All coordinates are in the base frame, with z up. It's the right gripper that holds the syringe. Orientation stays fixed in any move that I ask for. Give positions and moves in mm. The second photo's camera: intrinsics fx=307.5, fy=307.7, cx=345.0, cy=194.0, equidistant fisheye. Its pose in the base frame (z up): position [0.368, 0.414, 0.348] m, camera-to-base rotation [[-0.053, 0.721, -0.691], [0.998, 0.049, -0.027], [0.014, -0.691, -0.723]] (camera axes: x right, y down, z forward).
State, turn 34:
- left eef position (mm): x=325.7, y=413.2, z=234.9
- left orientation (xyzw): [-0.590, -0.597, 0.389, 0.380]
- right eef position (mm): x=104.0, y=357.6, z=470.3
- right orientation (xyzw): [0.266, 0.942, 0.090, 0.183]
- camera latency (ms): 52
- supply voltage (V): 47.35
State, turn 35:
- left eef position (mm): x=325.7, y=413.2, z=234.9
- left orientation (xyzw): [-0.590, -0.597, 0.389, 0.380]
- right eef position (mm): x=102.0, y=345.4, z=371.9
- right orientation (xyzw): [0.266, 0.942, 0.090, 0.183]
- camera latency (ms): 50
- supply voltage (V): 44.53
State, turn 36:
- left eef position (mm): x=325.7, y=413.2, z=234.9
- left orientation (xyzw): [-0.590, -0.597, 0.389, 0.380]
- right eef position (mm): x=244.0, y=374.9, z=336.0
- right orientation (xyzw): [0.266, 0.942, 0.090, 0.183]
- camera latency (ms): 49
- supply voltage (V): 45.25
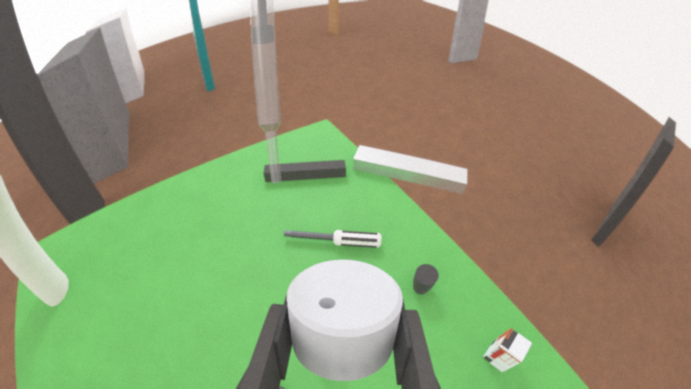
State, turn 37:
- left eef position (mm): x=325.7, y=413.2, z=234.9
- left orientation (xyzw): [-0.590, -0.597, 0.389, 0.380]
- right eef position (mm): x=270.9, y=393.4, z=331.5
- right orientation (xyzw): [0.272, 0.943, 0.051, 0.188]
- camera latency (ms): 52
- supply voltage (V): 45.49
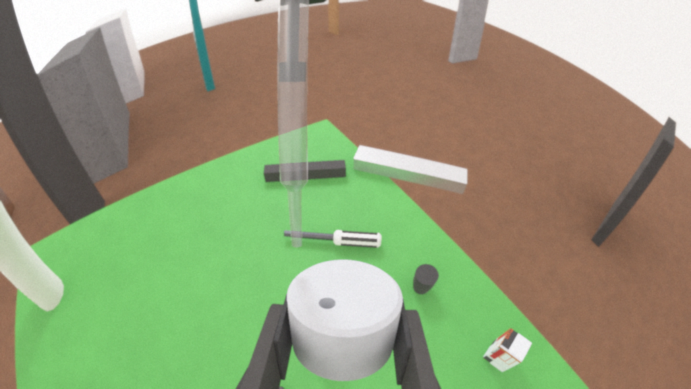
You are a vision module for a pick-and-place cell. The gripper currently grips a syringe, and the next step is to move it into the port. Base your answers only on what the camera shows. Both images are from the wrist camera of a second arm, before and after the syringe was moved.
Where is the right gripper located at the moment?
x=270.9, y=393.4, z=331.5
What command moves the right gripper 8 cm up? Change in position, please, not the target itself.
x=0.0, y=0.0, z=80.0
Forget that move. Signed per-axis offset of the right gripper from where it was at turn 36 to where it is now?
x=26.9, y=18.5, z=-4.5
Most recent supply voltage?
45.49 V
